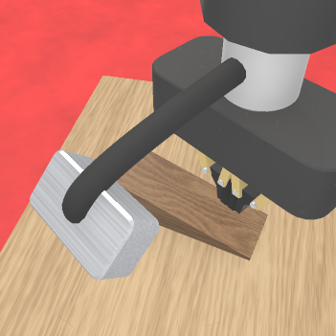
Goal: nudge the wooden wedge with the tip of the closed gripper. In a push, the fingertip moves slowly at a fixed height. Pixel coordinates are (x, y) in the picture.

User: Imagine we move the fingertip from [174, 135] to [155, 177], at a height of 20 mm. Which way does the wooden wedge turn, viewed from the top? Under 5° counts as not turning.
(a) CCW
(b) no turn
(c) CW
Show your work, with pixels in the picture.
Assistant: In the picture, it goes mostly down.
The center of mass is at [171, 196]. Projected to the push's height, it's at [171, 189].
The push's line passes left of the center of mass.
Pushing down, left of the center of mass, turns it counterclockwise.
Answer: a
